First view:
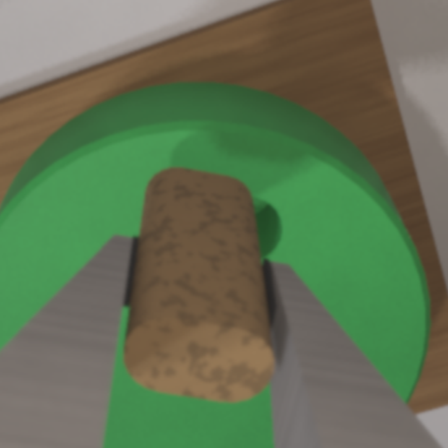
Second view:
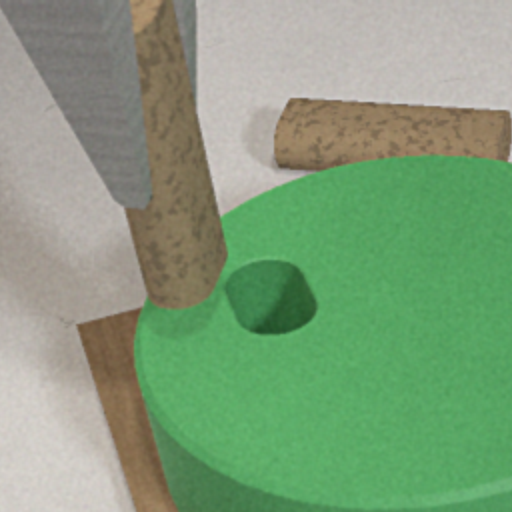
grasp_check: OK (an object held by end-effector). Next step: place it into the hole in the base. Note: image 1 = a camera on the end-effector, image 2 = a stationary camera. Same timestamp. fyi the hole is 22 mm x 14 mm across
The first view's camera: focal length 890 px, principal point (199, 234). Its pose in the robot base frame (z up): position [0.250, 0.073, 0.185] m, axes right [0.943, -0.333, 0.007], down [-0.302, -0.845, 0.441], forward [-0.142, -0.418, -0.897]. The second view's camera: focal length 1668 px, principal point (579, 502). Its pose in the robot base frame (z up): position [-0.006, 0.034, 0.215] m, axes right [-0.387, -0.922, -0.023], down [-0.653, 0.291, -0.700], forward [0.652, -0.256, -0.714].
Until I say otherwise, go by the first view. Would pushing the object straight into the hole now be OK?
Not yet. Roll the object 30° counterclockwise, as seen from its back end. Shift the object 5 mm right and 12 mm away from the camera. Then guide it straight in.
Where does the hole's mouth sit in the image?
(226, 237)
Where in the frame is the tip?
(199, 200)
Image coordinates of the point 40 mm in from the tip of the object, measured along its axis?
(198, 319)
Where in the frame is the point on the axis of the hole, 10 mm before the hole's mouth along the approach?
(228, 261)
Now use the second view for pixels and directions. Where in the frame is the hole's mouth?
(270, 294)
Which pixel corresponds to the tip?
(187, 273)
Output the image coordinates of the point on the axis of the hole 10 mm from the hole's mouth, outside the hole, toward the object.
(261, 248)
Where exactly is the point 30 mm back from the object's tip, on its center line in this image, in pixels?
(150, 121)
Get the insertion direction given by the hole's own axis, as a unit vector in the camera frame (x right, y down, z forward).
[0.02, 0.70, 0.71]
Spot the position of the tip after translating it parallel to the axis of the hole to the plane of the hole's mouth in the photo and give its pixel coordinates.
(198, 317)
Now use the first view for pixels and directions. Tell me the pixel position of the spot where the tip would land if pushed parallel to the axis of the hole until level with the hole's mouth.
(198, 179)
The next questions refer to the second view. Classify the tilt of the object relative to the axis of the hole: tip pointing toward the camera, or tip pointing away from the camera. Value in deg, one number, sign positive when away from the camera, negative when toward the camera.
0
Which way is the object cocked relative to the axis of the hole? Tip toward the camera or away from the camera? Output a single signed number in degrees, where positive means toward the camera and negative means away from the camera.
0
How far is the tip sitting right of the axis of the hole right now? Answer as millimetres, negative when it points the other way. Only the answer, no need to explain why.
-13
